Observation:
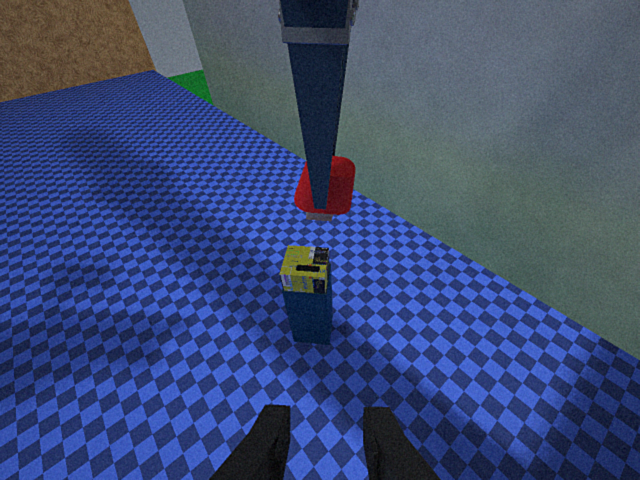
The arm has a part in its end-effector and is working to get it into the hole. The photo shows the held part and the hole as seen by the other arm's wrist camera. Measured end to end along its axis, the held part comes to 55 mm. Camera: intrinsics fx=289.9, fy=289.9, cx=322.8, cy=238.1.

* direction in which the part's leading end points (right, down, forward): [-0.16, 0.57, 0.80]
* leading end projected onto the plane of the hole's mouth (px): (322, 271)
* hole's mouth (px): (307, 268)
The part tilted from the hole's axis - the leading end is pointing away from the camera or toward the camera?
away
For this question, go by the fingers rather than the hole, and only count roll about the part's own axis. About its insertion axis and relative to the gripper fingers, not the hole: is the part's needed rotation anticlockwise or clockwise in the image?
clockwise
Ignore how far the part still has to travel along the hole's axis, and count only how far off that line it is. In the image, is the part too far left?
No
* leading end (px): (318, 218)
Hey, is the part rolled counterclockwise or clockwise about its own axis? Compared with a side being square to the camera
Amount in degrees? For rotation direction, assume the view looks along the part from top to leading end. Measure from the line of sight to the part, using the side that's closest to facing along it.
counterclockwise, 11.9°
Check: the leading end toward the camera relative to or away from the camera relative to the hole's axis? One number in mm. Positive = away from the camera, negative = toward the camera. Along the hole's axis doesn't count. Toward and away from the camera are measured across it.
-5.2
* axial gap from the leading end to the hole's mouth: 67.1 mm
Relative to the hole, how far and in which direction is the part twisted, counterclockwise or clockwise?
It's twisted 9.8° counterclockwise.
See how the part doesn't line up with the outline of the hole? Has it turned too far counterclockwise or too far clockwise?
counterclockwise
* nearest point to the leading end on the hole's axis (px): (301, 215)
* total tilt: 15.6°
